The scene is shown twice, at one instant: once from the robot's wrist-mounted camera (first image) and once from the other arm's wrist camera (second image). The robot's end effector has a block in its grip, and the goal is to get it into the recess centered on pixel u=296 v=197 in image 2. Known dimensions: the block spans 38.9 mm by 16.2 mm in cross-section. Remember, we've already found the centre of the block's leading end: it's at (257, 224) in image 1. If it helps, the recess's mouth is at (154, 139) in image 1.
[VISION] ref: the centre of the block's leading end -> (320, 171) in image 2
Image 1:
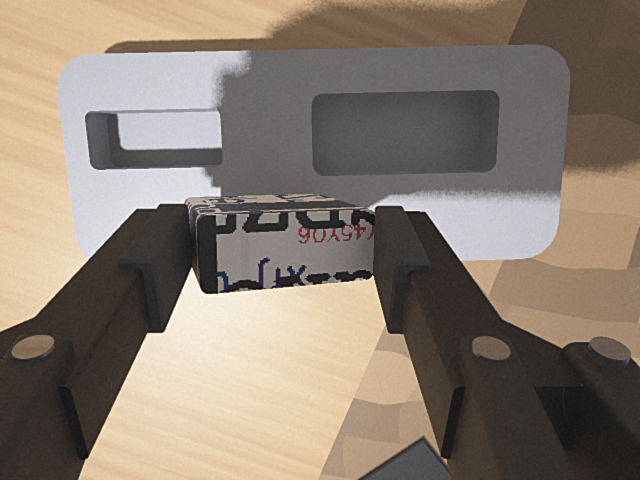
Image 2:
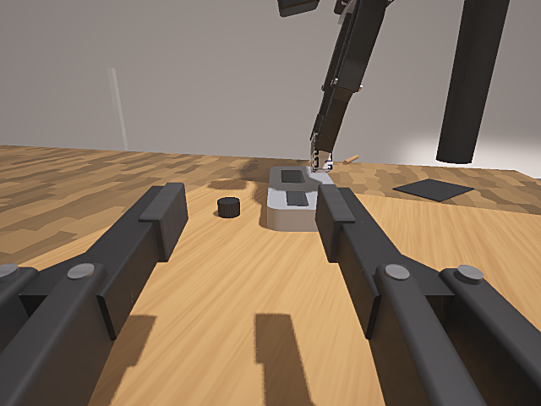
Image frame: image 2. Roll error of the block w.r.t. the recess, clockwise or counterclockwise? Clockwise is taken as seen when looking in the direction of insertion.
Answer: clockwise

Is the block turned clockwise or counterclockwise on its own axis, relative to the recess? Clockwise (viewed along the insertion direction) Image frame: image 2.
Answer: clockwise

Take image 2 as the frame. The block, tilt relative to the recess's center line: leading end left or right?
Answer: right

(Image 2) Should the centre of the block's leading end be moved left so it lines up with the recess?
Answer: yes

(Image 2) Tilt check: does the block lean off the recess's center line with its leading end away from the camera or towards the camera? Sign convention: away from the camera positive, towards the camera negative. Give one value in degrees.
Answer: -19

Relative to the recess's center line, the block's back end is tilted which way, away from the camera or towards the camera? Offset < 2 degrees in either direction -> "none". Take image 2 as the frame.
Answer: away

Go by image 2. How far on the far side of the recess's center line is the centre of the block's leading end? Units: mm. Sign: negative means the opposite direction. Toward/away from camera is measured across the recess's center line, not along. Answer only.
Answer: 33.7

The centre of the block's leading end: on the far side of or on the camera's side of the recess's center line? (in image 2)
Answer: far side
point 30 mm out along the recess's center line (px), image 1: (114, 139)
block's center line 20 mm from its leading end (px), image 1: (276, 238)
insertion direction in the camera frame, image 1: [-0.01, -0.20, 0.98]
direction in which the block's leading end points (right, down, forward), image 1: [-0.33, -0.19, 0.92]
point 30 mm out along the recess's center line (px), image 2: (297, 162)
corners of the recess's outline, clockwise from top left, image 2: (285, 190), (304, 191), (309, 206), (287, 206)
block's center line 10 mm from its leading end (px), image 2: (321, 160)
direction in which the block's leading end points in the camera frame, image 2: [-0.01, 1.00, 0.01]
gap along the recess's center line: 15.7 mm
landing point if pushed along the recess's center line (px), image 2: (319, 187)
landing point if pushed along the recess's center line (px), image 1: (262, 215)

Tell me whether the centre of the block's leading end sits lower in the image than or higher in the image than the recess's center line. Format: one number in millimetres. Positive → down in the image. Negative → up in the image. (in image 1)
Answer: 23.1

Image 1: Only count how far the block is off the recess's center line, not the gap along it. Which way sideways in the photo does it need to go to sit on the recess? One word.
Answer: left

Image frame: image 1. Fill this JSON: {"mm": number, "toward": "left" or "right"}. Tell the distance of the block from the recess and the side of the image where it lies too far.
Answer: {"mm": 31.7, "toward": "right"}
